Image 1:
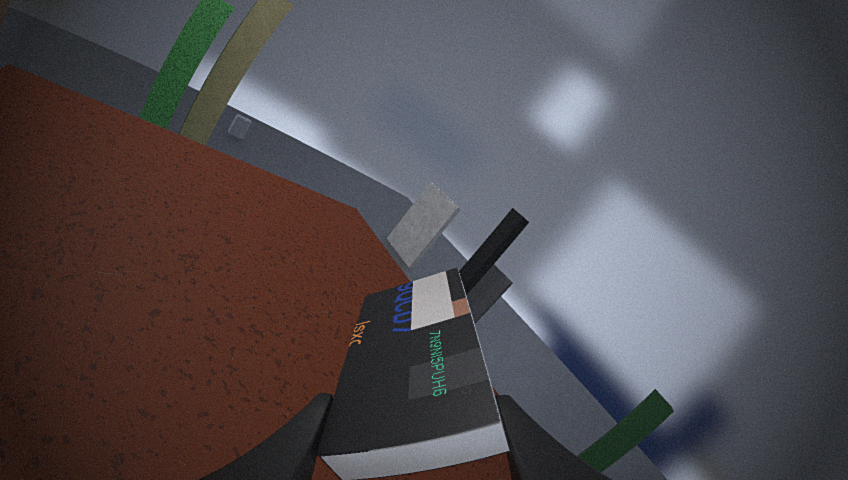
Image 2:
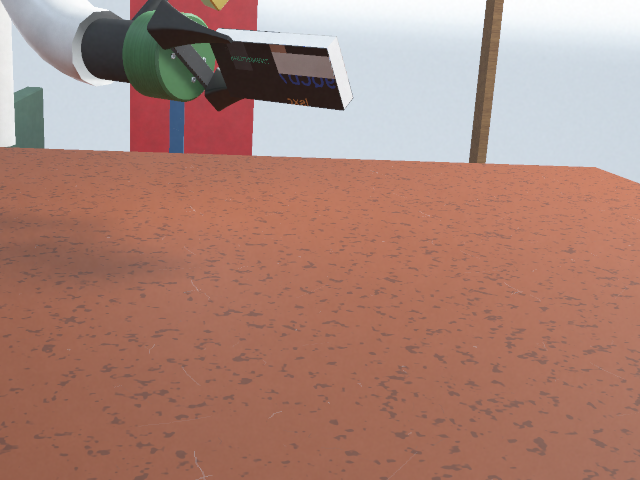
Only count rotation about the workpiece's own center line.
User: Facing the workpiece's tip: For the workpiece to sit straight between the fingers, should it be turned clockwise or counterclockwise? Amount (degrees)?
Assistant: 19° counterclockwise
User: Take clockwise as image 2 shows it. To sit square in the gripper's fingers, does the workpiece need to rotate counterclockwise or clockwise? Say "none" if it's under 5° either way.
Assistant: counterclockwise
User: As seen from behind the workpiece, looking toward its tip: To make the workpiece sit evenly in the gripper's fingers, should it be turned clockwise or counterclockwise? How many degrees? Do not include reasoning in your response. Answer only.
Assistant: 19° clockwise
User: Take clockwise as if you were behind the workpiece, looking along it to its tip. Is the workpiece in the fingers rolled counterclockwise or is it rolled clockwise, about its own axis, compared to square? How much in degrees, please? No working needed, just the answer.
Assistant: 19° counterclockwise
